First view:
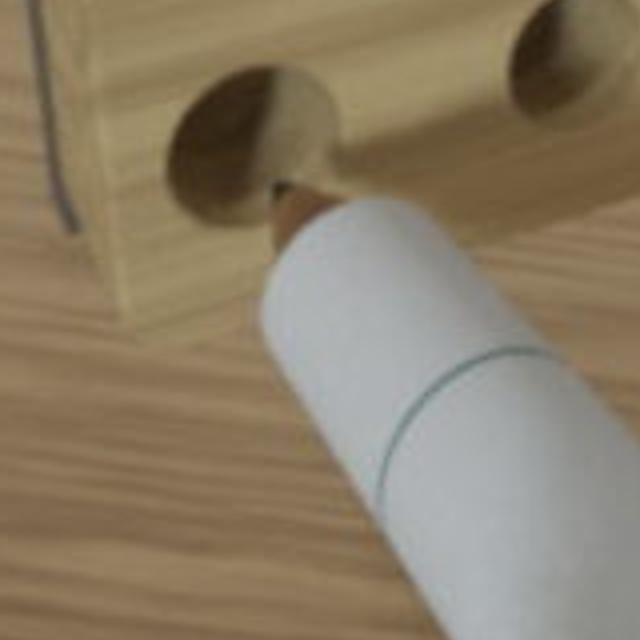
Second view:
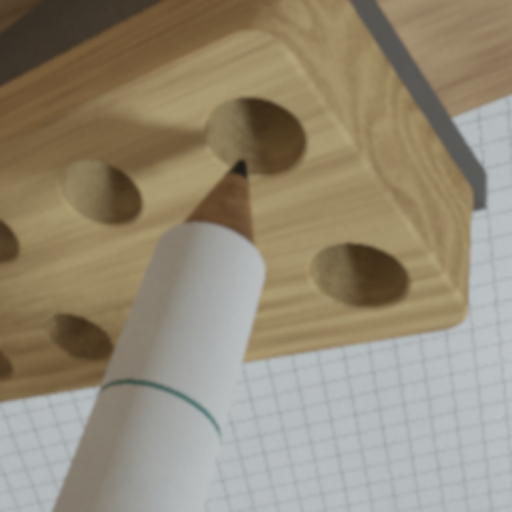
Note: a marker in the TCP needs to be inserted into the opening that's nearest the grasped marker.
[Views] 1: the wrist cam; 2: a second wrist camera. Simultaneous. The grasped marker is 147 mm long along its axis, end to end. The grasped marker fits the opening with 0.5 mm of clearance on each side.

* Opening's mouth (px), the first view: (259,149)
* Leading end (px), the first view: (279,188)
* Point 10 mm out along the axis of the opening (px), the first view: (287,188)
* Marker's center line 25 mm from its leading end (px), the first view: (364,297)
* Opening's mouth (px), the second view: (253,139)
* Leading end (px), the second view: (241,162)
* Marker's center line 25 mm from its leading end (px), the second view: (207,268)
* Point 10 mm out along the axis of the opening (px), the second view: (241,175)
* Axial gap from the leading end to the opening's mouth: 7.6 mm
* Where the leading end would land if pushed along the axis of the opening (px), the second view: (250,135)
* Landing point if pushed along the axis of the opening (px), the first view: (259,159)
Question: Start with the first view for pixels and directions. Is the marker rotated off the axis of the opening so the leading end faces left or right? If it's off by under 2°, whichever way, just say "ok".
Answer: ok
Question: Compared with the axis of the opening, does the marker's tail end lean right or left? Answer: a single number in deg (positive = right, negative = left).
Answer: 0.8
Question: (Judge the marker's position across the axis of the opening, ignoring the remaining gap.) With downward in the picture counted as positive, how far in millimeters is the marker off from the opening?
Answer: +1.0 mm
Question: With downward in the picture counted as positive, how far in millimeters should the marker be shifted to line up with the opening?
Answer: -1.0 mm
